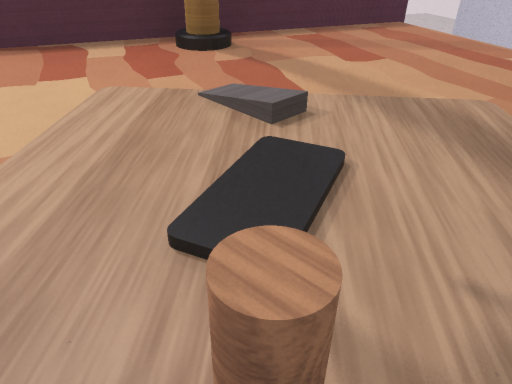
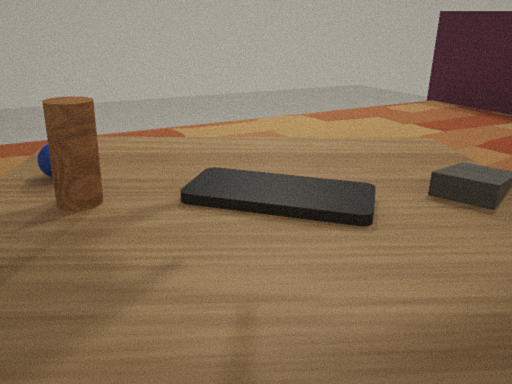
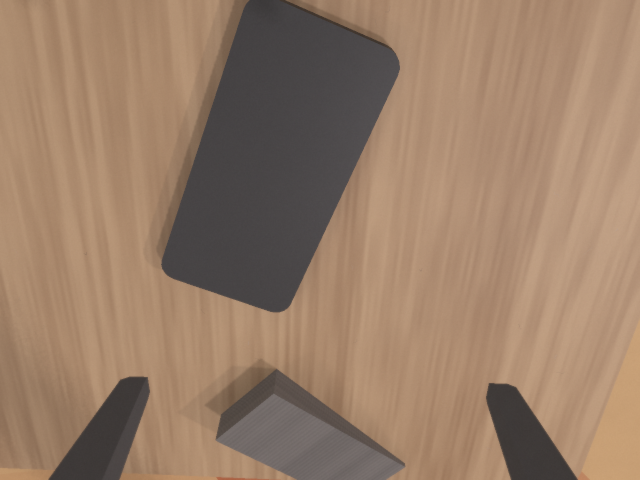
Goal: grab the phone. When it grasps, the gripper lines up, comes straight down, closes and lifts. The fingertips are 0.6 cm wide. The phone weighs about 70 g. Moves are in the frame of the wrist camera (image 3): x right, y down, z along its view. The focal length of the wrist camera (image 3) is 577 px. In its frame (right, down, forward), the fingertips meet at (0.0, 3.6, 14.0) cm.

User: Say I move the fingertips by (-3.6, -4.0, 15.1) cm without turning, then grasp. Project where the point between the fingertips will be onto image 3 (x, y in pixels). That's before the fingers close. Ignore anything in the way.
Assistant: (248, 232)

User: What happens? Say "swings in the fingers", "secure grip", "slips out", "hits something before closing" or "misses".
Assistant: secure grip
